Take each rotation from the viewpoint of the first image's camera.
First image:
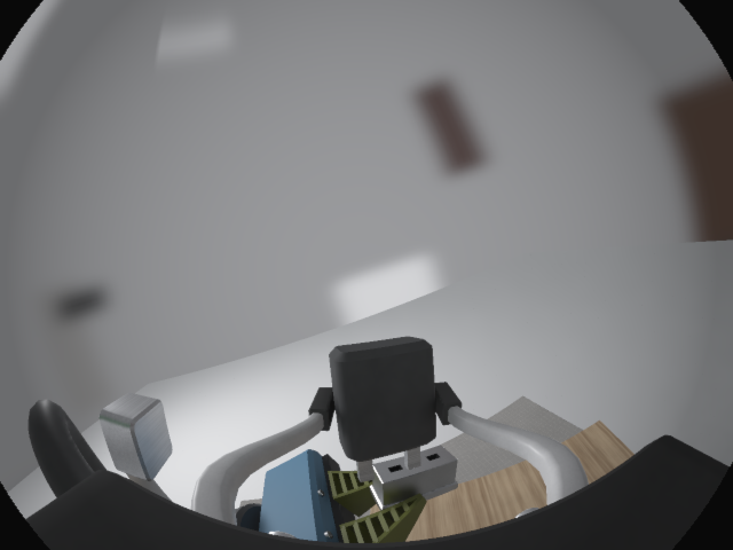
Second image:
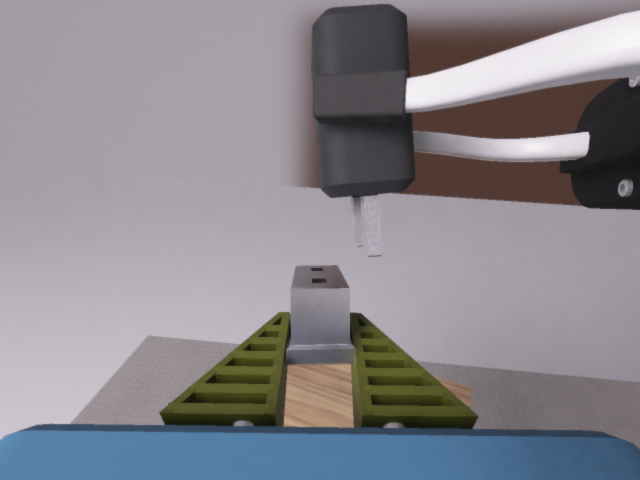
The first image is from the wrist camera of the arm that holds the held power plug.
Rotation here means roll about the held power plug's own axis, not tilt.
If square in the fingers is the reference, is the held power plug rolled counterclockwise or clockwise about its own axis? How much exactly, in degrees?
17 degrees counterclockwise
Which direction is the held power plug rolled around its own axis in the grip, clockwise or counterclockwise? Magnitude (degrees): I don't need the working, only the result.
17 degrees counterclockwise
